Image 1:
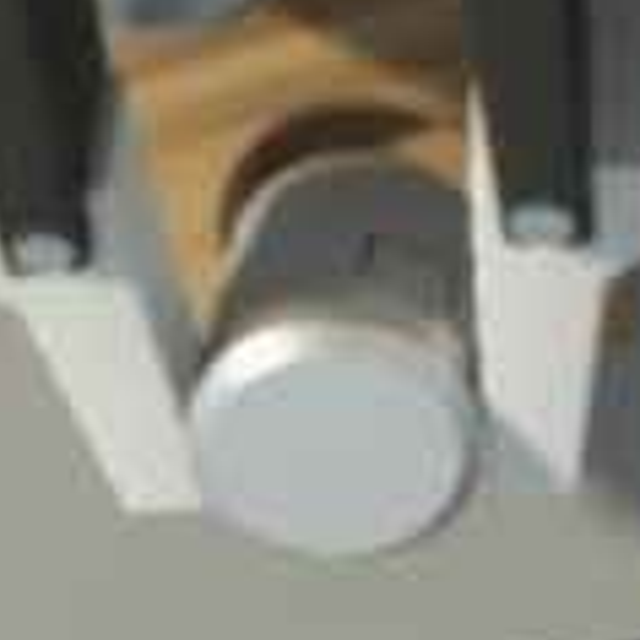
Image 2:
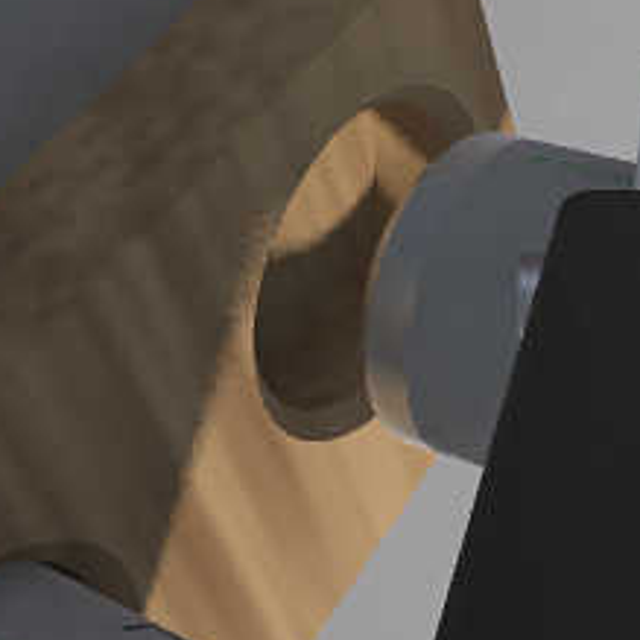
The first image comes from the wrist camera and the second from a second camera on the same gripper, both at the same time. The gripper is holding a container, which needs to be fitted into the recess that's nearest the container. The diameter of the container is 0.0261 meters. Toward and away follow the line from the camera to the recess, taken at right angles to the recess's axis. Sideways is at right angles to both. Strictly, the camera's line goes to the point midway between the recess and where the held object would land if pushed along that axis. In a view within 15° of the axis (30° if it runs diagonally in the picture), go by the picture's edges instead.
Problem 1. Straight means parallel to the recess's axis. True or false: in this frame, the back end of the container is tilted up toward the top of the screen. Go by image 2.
True
